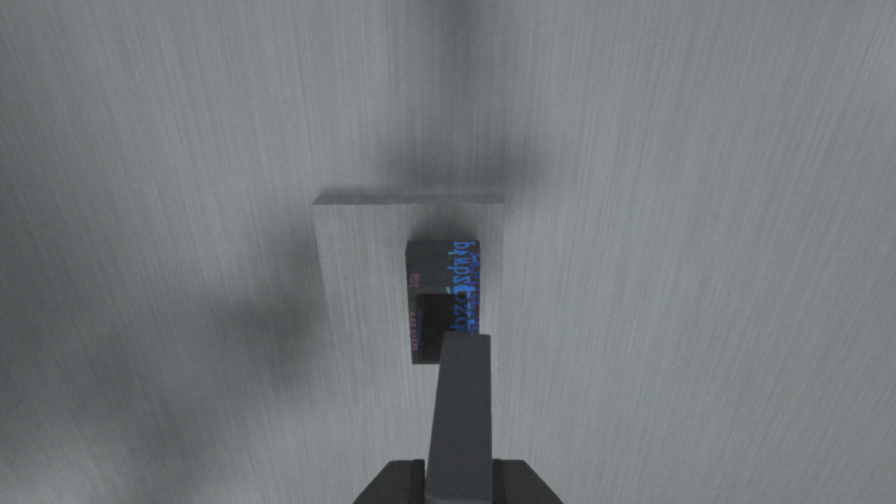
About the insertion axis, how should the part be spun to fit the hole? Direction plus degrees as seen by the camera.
CCW 4.1°

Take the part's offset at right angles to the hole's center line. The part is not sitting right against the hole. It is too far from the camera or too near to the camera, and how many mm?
Too far from the camera, by 5.4 mm.

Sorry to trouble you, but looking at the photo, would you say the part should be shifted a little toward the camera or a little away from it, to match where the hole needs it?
toward

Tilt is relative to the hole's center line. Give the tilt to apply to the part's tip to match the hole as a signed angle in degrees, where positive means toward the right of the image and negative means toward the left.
-2.7°

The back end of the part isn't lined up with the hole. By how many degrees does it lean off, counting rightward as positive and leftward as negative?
-2.7°

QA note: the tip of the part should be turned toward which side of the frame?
Left

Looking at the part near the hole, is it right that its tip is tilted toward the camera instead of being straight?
Yes

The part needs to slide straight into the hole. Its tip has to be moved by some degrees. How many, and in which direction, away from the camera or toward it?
3.6 degrees, away from the camera.

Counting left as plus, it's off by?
-6.0 mm
